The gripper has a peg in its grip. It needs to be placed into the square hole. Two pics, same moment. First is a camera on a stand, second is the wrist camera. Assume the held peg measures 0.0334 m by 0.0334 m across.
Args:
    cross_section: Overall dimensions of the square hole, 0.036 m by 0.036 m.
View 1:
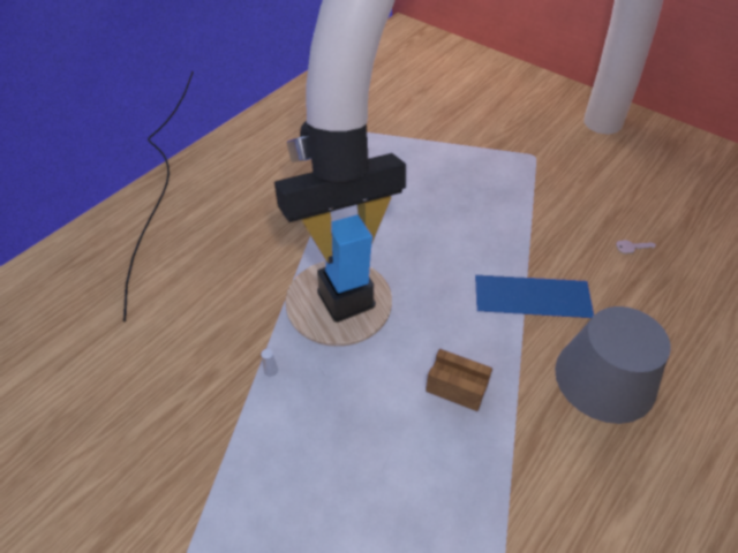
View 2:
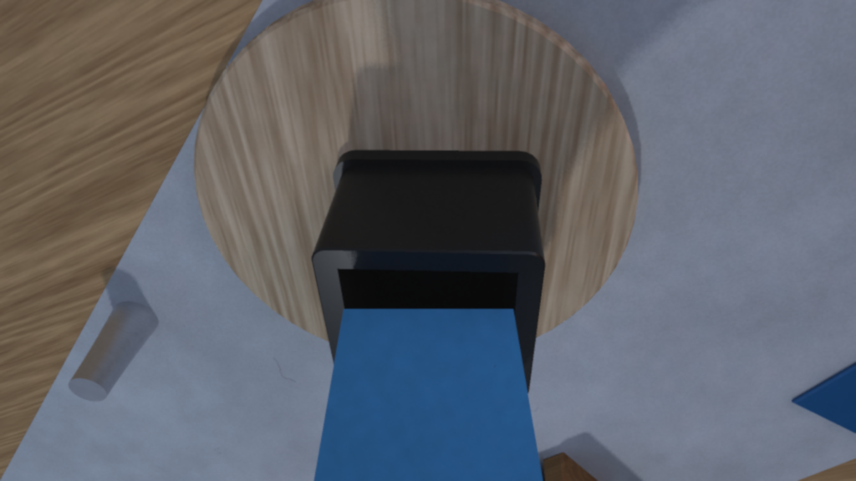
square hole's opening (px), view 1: (345, 277)
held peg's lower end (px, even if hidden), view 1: (346, 277)
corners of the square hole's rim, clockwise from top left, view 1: (322, 271), (353, 259), (368, 283), (336, 295)
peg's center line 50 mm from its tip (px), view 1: (348, 242)
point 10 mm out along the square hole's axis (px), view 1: (345, 271)
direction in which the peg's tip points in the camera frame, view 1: [-0.04, 0.67, 0.74]
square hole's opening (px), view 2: (429, 332)
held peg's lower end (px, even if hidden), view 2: (428, 360)
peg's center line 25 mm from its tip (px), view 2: (428, 467)
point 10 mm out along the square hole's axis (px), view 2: (426, 369)
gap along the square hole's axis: 4.4 mm
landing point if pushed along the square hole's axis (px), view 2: (429, 345)
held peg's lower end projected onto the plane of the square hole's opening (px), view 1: (346, 280)
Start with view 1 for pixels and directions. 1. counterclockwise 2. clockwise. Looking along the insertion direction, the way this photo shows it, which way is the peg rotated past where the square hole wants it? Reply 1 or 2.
2
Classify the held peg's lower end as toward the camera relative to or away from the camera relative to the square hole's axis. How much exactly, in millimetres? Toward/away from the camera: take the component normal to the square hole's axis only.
toward, 3.8 mm
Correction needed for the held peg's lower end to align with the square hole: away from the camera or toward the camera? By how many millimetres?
away, 3.8 mm
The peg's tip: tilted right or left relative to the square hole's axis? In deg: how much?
left, 3°
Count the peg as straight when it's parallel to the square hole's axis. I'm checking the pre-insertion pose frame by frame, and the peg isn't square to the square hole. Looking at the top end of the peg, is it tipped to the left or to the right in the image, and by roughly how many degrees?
To the right, about 3°
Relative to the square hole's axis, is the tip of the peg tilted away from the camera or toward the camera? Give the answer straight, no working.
toward
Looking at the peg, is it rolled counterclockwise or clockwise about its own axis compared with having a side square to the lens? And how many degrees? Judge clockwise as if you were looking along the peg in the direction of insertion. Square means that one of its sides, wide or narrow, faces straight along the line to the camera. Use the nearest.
counterclockwise, 26°
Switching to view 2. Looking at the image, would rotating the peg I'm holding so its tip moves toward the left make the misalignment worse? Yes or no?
Yes
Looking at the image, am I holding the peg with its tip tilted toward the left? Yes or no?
Yes
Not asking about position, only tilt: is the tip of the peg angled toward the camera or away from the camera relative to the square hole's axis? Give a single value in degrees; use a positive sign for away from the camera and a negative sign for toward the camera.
+1
